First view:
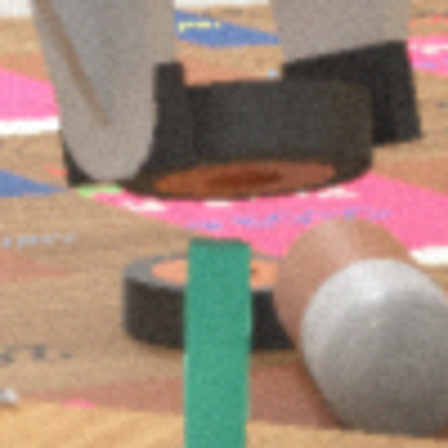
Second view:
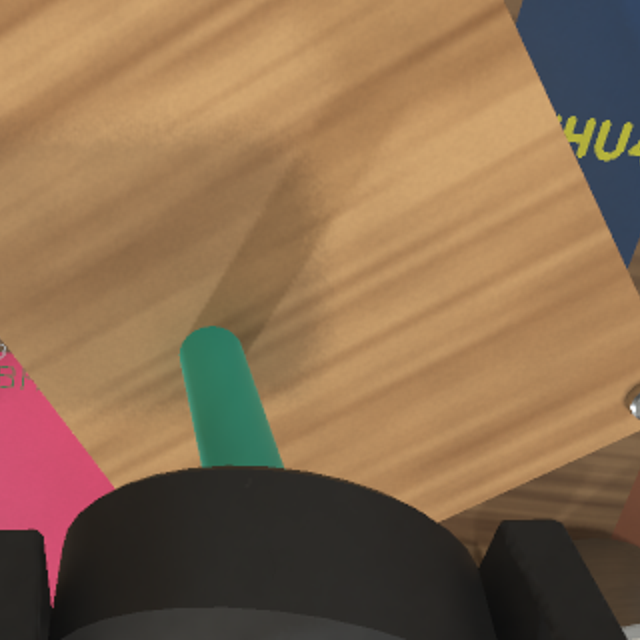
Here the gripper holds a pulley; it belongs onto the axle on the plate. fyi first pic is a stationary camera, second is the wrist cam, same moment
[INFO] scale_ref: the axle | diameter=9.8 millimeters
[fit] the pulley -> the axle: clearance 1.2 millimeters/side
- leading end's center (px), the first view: (245, 179)
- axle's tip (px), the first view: (219, 242)
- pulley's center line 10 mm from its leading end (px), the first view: (240, 115)
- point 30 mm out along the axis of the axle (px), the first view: (224, 48)
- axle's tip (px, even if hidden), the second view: (257, 521)
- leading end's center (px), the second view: (260, 572)
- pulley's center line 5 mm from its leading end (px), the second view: (262, 627)
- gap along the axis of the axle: 10.0 mm
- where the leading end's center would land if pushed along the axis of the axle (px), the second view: (240, 498)
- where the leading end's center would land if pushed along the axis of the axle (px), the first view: (243, 244)
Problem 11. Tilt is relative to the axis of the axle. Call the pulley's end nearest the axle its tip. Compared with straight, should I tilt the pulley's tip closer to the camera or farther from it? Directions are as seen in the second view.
Farther from the camera.
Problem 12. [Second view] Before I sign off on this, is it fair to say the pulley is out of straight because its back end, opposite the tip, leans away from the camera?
Yes
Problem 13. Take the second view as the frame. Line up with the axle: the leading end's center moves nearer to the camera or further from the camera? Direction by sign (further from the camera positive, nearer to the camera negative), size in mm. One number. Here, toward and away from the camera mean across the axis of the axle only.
3.7
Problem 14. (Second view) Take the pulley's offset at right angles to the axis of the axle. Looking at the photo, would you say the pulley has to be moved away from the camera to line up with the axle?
Yes
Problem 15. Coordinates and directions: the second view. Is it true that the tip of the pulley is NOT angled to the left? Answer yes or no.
yes
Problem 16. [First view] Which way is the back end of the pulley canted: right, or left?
It's canted left.
